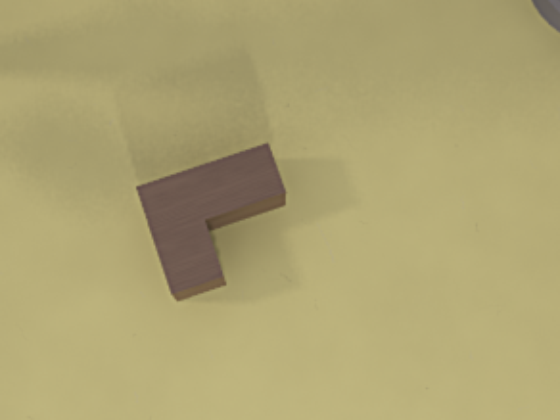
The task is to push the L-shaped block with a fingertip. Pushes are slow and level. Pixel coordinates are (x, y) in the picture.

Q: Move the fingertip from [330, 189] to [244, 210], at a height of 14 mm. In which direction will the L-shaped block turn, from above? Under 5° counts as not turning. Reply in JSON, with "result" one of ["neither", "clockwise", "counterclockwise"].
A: {"result": "neither"}
